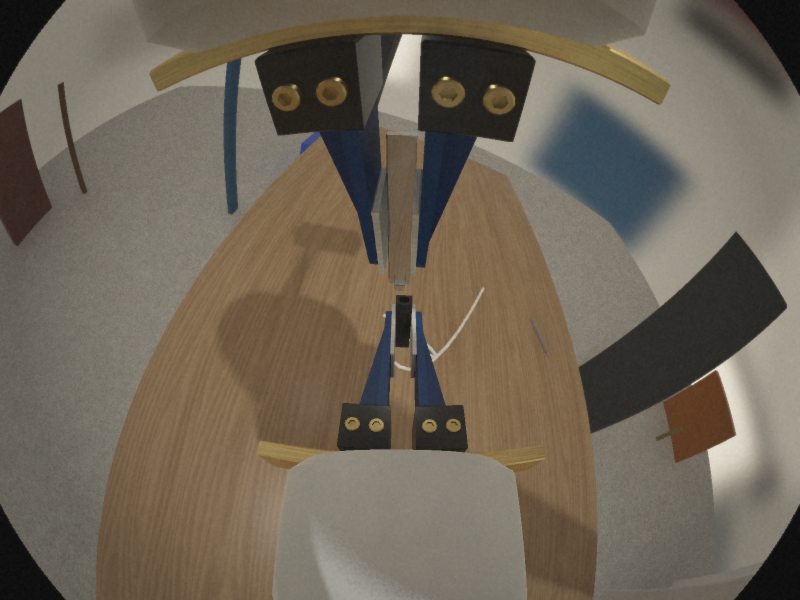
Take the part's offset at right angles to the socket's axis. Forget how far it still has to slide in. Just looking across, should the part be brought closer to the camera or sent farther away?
farther away

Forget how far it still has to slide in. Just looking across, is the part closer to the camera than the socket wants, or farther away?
closer

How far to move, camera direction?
5.0 mm away from the camera.

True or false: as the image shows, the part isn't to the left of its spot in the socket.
False
